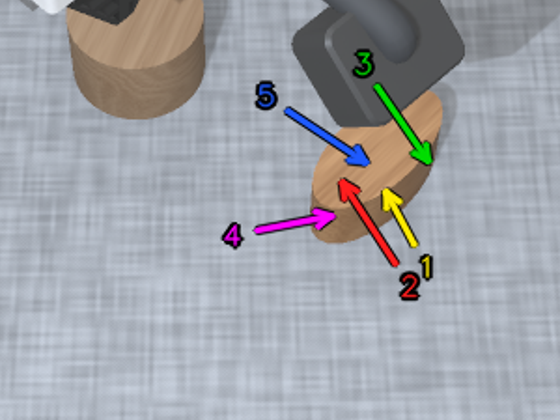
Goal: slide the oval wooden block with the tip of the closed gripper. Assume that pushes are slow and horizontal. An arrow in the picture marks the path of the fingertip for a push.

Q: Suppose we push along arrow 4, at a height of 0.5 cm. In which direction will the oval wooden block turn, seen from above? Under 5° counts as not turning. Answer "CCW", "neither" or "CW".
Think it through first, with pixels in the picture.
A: The push goes from (257, 230) to (331, 216).
In the picture, it goes mostly right.
The center of mass is at (375, 165). Projected to the push's height, it's at (374, 177).
The push's line passes below the center of mass.
Pushing right, below the center of mass, turns it counterclockwise.
Answer: CCW
